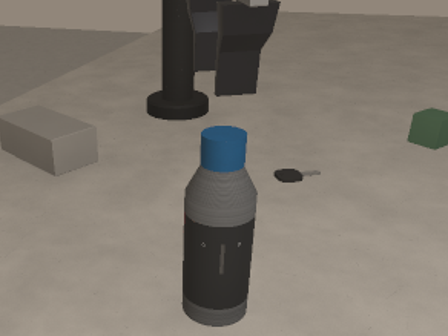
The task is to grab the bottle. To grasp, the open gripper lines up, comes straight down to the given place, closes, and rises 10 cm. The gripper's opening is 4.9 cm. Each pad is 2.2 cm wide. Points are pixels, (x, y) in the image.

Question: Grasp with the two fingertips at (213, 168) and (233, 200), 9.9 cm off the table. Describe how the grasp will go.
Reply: It's held firmly, and lifts cleanly.
